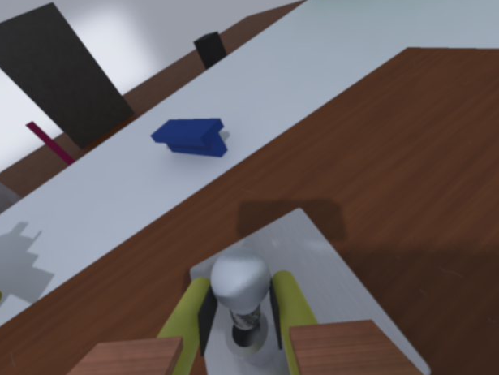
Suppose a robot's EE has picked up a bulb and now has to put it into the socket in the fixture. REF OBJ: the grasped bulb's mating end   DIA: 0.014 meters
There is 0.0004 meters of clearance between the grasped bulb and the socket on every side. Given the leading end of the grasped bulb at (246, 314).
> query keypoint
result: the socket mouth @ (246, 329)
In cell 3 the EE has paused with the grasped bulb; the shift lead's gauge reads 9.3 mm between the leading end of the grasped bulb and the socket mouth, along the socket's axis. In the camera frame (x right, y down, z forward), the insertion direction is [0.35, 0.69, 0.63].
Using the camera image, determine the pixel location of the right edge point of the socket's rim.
(260, 327)

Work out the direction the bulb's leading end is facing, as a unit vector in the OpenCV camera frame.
[0.06, 0.81, 0.58]

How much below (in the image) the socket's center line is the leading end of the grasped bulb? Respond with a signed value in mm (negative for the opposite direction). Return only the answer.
-3.1

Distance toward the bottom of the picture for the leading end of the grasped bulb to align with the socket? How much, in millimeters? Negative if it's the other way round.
+3.1

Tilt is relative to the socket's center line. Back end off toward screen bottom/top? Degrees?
Toward screen top, 6.7°

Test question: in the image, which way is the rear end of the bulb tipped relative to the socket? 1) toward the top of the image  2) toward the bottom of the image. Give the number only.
1

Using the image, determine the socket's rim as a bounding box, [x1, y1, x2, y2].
[231, 313, 260, 347]

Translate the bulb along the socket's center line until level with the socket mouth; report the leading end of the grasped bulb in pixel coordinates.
(253, 321)

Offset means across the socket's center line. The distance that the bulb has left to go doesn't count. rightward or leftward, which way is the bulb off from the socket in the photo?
rightward

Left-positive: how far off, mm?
-3.6 mm

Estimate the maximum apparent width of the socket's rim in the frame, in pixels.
35 px

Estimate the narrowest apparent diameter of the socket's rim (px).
28 px

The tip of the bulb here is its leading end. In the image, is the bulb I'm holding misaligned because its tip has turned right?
No

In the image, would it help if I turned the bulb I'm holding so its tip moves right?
Yes
